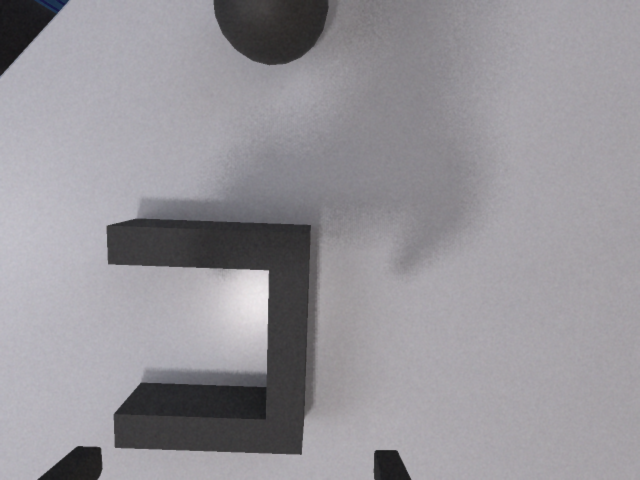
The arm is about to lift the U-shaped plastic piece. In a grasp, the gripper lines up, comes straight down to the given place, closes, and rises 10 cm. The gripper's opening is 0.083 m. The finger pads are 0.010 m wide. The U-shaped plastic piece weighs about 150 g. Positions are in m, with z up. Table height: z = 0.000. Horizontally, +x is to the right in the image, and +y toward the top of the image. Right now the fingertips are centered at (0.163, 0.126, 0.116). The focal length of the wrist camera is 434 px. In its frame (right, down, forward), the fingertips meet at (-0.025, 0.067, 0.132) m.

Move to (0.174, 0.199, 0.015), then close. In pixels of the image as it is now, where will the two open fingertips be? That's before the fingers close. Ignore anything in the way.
(211, 199) and (374, 200)

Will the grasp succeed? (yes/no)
no

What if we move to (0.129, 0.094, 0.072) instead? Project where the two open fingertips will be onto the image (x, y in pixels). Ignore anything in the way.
(79, 460) and (278, 463)

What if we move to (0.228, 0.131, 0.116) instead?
(315, 445) and (590, 448)

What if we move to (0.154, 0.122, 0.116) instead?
(75, 472) and (346, 475)

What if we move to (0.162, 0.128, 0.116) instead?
(97, 453) and (369, 457)
